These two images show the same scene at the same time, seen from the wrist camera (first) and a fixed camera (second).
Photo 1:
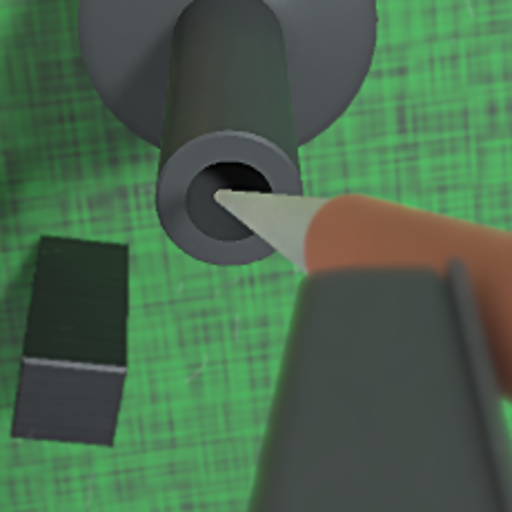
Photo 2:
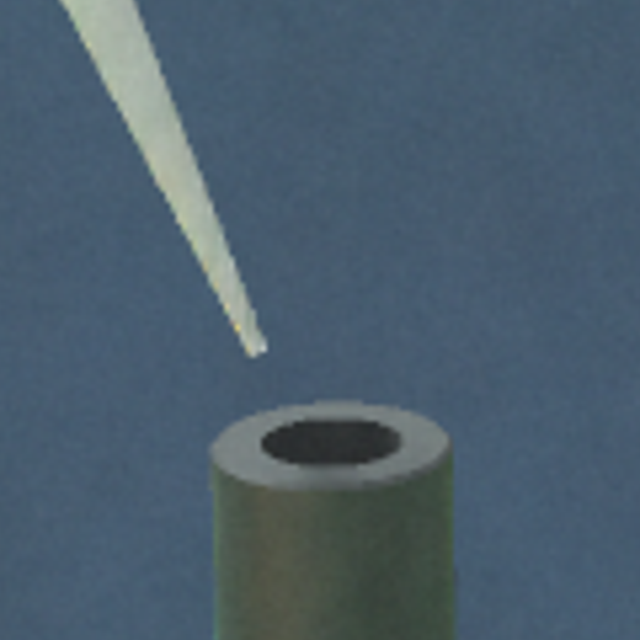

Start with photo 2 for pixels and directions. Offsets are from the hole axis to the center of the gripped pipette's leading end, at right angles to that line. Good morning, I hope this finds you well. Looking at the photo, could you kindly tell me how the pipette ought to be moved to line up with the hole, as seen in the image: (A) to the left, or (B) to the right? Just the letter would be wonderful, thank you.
B
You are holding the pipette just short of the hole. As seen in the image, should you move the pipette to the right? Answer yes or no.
Yes
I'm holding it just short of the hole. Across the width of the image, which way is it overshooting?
To the left.
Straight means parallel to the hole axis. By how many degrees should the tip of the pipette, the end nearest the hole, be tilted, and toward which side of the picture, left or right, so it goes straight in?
23° to the left
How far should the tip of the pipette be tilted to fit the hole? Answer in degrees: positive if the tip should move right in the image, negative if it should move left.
-23°
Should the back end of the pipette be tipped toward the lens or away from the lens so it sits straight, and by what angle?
Toward the lens, 19°
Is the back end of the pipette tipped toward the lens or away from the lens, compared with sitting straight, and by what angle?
Away from the lens, 19°
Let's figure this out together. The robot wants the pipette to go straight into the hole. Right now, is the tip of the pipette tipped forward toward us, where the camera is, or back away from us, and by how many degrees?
Forward toward us, 19 degrees.
